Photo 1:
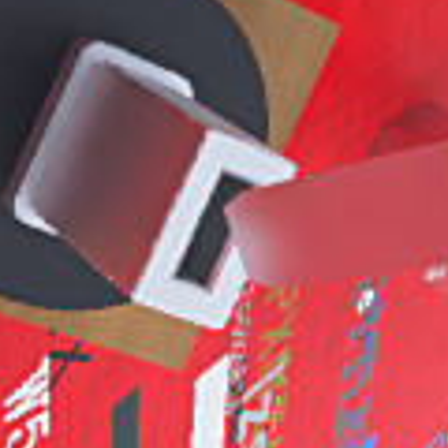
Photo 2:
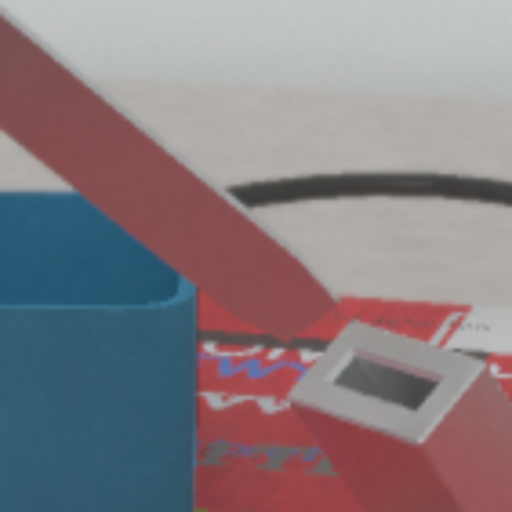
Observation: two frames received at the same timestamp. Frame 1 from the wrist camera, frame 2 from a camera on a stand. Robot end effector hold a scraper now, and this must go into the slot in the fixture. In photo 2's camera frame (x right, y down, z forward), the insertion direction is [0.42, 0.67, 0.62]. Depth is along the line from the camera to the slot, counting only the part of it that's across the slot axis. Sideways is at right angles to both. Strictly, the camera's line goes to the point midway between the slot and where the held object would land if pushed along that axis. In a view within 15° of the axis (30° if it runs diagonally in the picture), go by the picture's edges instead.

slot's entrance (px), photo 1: [215, 232]
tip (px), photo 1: [238, 243]
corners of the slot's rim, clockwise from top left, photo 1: [225, 172], [255, 185], [206, 290], [176, 279]
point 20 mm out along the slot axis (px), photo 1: [276, 276]
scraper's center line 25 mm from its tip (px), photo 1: [314, 228]
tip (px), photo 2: [313, 322]
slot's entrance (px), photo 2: [383, 378]
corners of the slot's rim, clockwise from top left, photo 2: [352, 352], [437, 379], [414, 406], [329, 378]
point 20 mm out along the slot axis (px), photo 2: [309, 266]
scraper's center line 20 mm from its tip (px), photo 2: [189, 221]
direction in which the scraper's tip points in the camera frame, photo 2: [0.70, 0.58, 0.42]
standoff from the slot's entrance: 13.0 mm
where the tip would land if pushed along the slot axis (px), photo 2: [361, 394]
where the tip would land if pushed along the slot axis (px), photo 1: [200, 215]

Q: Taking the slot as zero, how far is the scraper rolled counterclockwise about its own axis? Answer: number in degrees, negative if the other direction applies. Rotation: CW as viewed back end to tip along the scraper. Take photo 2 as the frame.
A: 37

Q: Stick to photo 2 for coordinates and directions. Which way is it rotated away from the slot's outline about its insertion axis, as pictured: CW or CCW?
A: CCW

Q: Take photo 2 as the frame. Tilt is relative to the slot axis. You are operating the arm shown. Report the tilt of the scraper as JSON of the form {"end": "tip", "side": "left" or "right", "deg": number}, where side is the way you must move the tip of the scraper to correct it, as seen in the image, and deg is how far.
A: {"end": "tip", "side": "left", "deg": 16}

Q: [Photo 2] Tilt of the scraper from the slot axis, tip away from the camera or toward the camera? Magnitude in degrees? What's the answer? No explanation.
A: 13° toward
